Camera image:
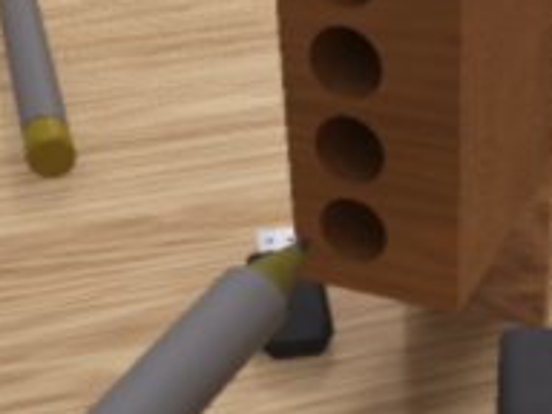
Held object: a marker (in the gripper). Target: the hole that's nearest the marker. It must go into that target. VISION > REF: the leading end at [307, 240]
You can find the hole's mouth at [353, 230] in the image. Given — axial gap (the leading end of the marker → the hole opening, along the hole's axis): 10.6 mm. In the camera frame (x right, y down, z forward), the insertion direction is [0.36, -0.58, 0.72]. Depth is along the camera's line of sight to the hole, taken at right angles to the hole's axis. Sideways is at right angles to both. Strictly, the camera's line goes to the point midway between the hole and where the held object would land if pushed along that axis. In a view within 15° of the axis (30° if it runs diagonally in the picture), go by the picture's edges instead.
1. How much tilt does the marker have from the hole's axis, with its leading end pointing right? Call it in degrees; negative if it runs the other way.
+2
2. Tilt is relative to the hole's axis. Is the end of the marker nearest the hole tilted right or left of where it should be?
right
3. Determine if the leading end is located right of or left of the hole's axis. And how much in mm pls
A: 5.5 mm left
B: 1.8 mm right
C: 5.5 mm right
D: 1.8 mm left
A
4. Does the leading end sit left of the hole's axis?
Yes
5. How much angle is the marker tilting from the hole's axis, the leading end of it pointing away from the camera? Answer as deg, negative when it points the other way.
-4
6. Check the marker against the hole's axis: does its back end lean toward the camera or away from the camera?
Away
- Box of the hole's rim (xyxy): [319, 198, 386, 262]
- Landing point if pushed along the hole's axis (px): [331, 211]
